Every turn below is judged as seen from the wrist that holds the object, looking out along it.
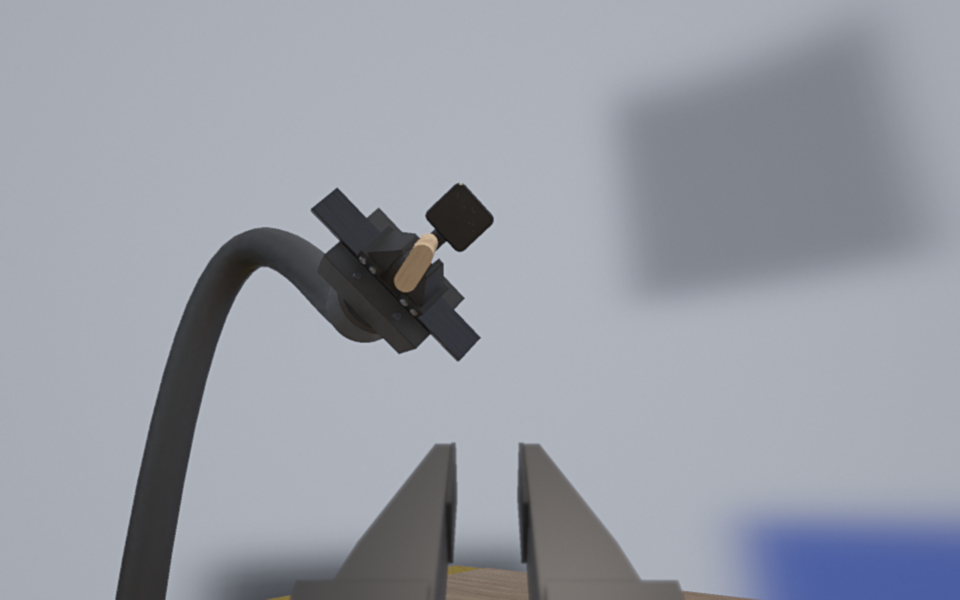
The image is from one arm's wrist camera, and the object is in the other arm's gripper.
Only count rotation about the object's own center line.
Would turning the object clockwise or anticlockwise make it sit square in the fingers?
anticlockwise
